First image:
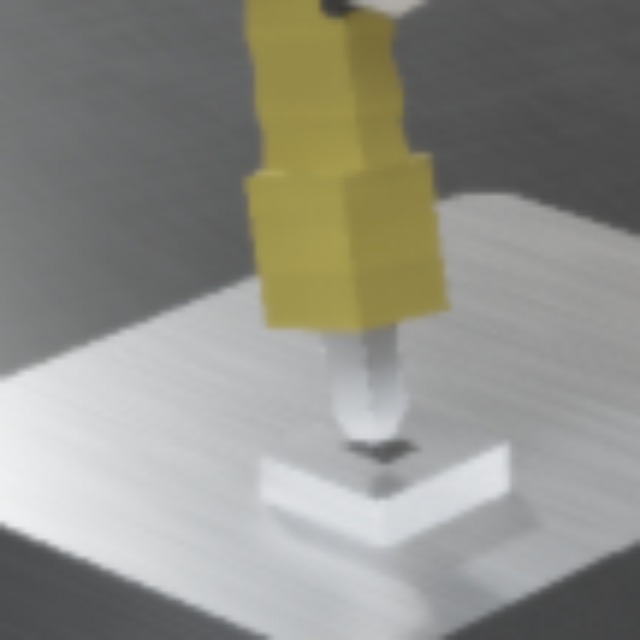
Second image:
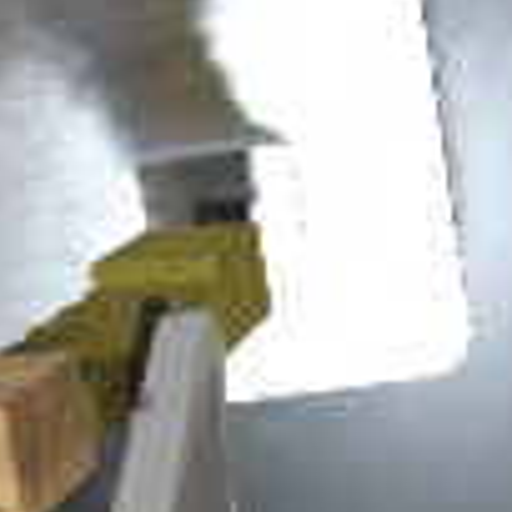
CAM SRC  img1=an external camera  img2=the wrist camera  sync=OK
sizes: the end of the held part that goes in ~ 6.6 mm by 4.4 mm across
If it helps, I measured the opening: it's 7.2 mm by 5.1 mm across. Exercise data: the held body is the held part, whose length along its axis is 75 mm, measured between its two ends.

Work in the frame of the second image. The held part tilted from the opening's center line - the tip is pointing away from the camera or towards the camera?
away
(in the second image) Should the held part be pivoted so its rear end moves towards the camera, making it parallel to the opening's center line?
no
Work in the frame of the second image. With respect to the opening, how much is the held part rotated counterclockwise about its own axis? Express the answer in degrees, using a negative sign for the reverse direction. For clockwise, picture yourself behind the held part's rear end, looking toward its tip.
0
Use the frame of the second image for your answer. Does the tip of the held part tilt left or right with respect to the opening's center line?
right
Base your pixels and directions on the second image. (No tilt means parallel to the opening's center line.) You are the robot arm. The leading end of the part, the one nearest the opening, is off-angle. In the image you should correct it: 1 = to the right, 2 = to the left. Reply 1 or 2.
2
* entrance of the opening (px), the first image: (380, 447)
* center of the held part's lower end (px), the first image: (373, 439)
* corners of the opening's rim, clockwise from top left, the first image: (337, 446), (376, 429), (423, 447), (385, 464)
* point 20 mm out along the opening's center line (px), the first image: (363, 268)
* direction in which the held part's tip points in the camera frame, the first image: [0.11, 0.99, 0.09]
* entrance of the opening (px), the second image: (221, 218)
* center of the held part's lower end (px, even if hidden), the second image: (243, 244)
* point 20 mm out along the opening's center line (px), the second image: (205, 281)
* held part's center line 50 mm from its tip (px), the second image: (74, 375)
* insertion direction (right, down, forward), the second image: [0.03, -0.32, 0.95]
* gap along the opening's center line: 2.7 mm
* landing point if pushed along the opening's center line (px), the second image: (245, 236)
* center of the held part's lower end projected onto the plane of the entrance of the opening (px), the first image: (375, 463)
